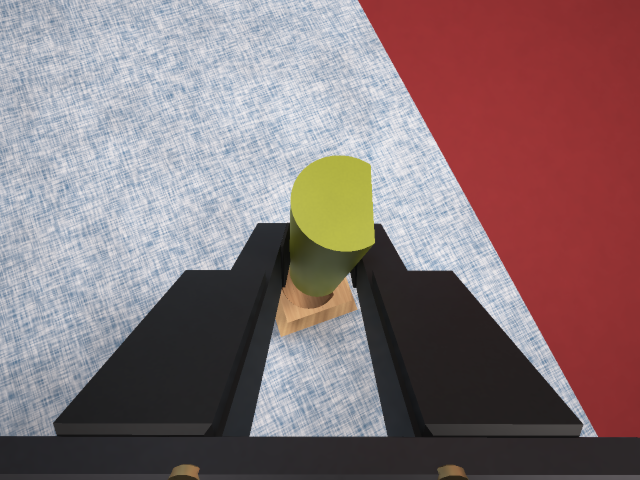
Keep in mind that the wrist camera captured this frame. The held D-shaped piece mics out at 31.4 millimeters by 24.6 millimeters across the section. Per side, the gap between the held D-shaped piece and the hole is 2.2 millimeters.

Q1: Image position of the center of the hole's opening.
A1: [309, 279]

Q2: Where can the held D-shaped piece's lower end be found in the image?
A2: [317, 269]

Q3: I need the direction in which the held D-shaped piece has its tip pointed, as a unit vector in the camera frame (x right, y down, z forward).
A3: [-0.10, 0.31, 0.95]

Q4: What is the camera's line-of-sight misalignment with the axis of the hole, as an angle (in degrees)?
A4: 5°

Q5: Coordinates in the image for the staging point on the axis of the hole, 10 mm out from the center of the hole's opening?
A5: [310, 277]

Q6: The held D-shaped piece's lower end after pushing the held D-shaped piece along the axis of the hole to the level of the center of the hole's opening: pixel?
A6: [315, 272]

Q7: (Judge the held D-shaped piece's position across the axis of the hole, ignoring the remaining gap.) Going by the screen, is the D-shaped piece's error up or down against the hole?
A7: The error is up on the screen.

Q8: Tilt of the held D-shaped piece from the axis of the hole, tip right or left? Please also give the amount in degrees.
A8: left, 2°

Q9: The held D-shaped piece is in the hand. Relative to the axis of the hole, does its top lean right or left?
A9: right

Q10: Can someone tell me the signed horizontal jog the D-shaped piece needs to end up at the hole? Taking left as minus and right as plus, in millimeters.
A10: -3.7 mm

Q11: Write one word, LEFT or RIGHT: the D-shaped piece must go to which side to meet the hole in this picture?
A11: LEFT

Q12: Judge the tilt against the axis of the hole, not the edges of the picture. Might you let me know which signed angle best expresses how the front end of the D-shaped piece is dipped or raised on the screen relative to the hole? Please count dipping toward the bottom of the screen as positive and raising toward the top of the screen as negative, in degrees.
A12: +6°

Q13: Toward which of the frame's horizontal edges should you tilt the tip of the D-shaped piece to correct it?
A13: Toward the top edge

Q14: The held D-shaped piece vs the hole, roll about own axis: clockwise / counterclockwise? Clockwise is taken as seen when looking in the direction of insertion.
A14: clockwise
